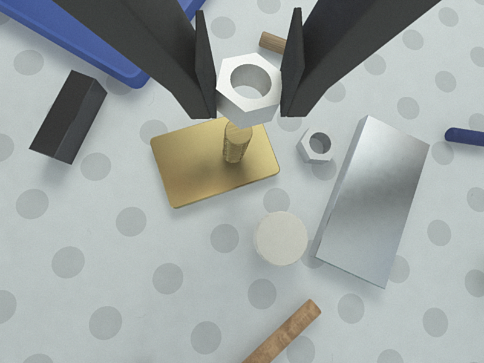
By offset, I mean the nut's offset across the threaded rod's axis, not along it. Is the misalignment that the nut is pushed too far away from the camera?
Yes
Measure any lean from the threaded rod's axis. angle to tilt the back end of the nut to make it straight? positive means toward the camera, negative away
+9°
